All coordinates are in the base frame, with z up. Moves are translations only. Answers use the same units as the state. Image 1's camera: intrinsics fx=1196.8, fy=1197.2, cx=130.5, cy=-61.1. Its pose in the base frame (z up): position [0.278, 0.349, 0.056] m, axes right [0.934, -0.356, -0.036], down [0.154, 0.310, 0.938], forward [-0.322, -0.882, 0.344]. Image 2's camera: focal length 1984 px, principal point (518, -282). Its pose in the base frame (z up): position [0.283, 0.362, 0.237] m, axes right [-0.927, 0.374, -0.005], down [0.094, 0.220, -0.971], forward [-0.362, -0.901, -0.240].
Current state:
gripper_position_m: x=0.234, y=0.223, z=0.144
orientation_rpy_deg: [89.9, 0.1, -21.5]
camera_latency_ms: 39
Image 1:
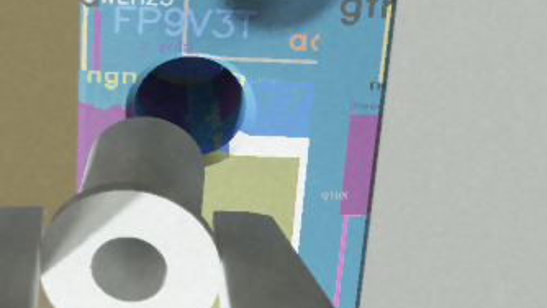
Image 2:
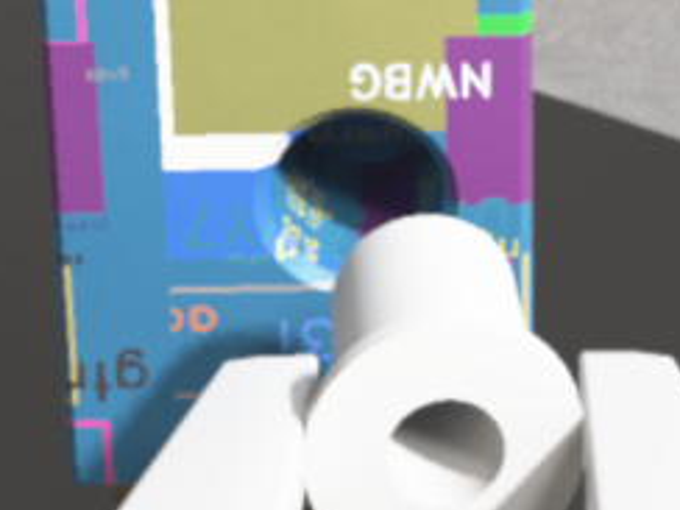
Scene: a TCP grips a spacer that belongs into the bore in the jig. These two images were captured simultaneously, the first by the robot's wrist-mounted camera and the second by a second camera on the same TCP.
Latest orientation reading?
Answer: [89.9, 0.1, -21.5]
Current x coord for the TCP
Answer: 0.234
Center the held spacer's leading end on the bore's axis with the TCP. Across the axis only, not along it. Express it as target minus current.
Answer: x=0.006, y=-0.002, z=0.000
